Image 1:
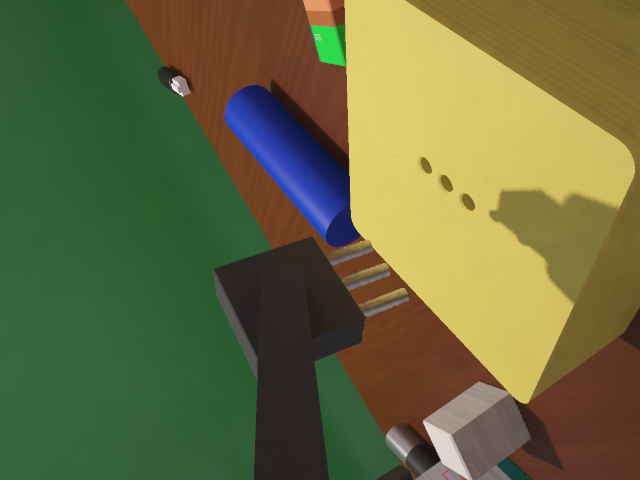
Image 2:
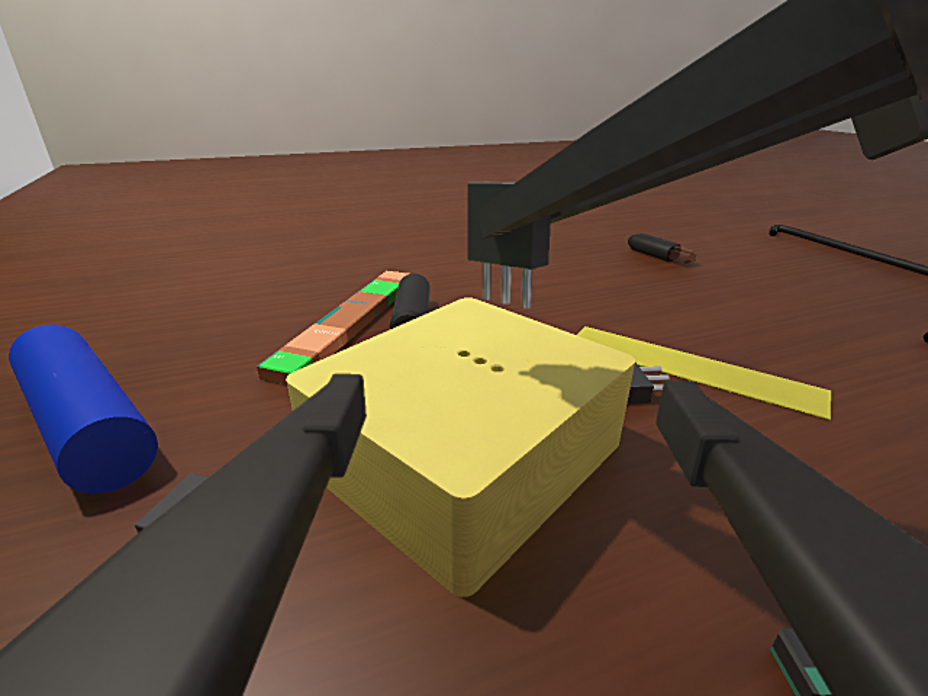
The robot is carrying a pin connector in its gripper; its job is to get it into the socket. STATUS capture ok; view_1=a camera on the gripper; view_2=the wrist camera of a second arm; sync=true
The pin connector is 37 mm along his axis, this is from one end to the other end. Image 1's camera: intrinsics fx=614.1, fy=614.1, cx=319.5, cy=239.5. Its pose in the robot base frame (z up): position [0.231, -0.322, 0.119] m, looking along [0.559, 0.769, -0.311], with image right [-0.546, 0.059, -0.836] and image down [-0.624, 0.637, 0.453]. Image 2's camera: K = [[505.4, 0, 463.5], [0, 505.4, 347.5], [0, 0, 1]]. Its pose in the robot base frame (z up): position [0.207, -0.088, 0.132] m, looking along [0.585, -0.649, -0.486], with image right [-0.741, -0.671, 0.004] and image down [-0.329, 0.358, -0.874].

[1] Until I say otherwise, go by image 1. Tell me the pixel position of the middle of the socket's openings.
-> (445, 184)

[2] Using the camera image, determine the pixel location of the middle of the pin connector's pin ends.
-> (386, 269)

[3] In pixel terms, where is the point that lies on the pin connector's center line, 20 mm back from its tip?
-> (307, 298)

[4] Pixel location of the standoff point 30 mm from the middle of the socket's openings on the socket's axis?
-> (346, 238)

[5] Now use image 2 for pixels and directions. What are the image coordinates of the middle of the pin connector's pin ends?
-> (505, 302)

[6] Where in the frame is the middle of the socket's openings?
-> (480, 360)

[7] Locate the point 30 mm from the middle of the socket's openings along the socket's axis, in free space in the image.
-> (482, 283)

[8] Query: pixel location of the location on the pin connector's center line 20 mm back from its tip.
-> (507, 239)

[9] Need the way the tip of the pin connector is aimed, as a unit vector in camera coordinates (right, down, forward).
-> [0.00, 0.94, 0.33]

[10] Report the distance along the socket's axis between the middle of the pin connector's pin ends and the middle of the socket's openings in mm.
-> 27.0 mm

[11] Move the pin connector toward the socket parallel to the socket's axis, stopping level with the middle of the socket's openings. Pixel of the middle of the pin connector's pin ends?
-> (502, 373)

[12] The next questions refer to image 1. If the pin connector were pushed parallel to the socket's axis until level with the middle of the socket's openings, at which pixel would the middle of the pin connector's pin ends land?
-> (476, 217)

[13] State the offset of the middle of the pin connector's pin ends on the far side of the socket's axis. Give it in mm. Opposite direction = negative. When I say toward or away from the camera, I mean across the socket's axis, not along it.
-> -4.6

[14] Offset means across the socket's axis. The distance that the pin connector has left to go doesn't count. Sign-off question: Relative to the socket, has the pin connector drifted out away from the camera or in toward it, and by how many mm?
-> In toward the camera, 4.6 mm

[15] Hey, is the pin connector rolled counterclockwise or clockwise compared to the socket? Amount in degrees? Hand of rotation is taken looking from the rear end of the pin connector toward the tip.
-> 0.0°

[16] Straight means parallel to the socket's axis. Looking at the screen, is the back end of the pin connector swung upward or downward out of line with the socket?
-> upward

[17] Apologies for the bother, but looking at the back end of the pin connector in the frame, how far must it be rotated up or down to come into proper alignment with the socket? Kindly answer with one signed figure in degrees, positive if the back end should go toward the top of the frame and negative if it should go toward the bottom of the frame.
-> -9.4°

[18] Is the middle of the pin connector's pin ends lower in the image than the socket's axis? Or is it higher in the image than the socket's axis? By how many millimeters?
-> 10.8 mm lower
